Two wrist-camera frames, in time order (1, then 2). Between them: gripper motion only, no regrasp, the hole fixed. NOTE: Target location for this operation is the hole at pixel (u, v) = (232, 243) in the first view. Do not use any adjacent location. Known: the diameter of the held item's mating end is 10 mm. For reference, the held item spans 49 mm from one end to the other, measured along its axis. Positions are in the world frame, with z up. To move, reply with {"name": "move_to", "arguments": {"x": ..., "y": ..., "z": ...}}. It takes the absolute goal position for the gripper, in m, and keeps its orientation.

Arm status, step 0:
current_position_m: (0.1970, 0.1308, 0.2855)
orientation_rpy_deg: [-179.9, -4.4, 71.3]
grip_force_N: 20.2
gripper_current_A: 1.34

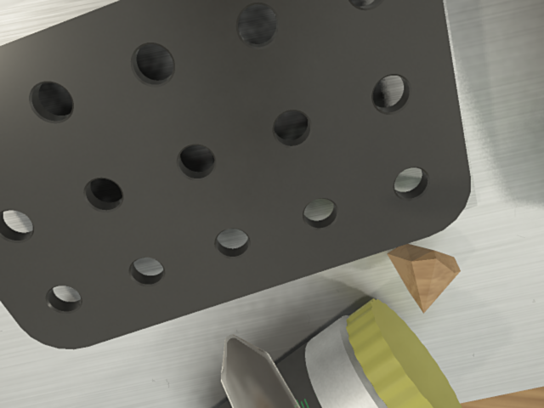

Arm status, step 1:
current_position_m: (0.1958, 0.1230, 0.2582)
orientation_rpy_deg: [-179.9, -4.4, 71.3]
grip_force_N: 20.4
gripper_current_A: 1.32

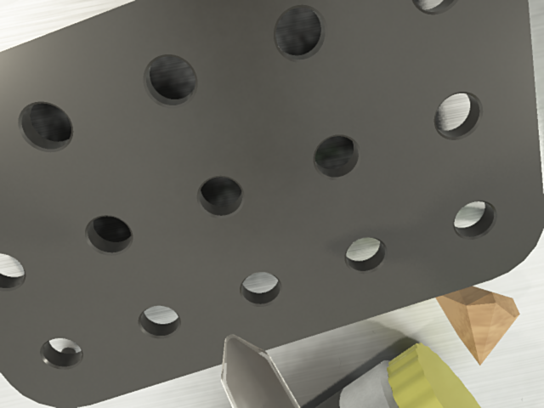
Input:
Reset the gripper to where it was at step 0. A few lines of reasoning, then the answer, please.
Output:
Now at (0.1958, 0.1230, 0.2582)
Move by (0.0012, 0.0078, 0.0273)
x: 0.1958 + 0.0012 = 0.1970
y: 0.1230 + 0.0078 = 0.1308
z: 0.2582 + 0.0273 = 0.2855
=> {"name": "move_to", "arguments": {"x": 0.1970, "y": 0.1308, "z": 0.2855}}

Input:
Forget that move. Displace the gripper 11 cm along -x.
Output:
{"name": "move_to", "arguments": {"x": 0.0858, "y": 0.1230, "z": 0.2582}}
